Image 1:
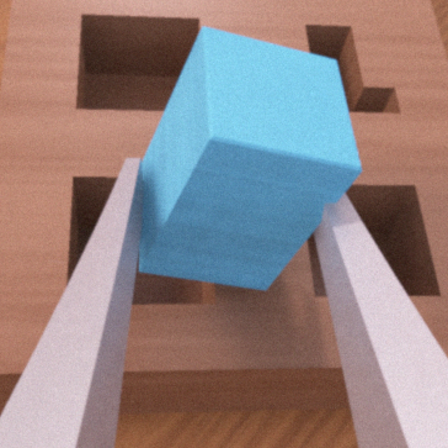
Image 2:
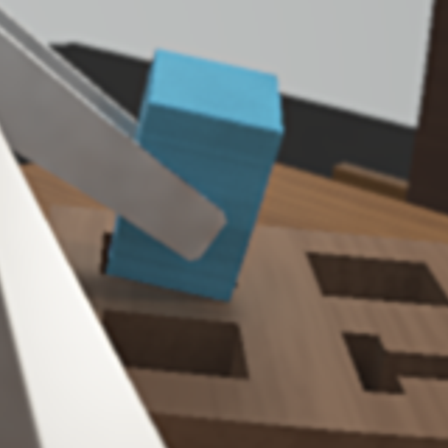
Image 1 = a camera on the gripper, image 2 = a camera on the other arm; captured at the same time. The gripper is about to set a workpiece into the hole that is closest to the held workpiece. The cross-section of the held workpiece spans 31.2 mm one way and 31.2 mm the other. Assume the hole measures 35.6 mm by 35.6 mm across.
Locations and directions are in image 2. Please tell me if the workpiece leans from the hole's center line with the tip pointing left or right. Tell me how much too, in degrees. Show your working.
Tip at (171, 254)
30 mm back along its center line: (199, 152)
If it were straight, that would be at (185, 139)
The difference has a component of 15.7 px right
At about 4.07 px/mm, that's 15.7 / 4.07 = 3.9 mm
Its back end leans asin(3.9 / 30) = 7° that way, so its tip points left
Final answer: 7 deg left
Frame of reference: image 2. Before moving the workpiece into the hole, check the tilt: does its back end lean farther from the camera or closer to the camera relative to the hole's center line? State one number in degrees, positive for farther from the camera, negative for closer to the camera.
-14
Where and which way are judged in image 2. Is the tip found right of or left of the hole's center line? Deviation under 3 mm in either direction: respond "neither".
neither
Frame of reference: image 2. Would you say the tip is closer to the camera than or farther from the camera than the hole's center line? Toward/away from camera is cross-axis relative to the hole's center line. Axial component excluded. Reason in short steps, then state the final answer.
Image 2: tip at (171, 254), hole at (167, 258)
Image 1: tip at (200, 227), hole at (141, 237)
Let g be the gap along the axis, d the offset away from image 2's camera, and s the offset to the right in image 2
s ≈ 0.9 mm
In image 2 it looks 0.9 mm out along the axis: 0.95 g + 0.31 d = 0.9
In image 1 it looks 14.3 mm across the axis (right is positive): -1.0 d + 0.02 s = 14.3
Solving: g = 5.6 mm, d = -14.3 mm
Final answer: closer
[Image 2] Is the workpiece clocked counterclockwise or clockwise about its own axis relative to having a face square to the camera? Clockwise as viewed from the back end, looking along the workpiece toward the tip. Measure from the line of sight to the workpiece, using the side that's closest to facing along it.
counterclockwise
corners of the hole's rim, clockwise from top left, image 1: (72, 176), (208, 177), (216, 303), (65, 305)
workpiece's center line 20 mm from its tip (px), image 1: (230, 178)
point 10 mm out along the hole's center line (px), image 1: (142, 218)
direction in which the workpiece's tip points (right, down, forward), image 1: [-0.34, 0.60, 0.72]
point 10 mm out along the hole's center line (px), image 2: (172, 222)
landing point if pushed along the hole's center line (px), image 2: (168, 276)
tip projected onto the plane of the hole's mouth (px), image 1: (198, 237)
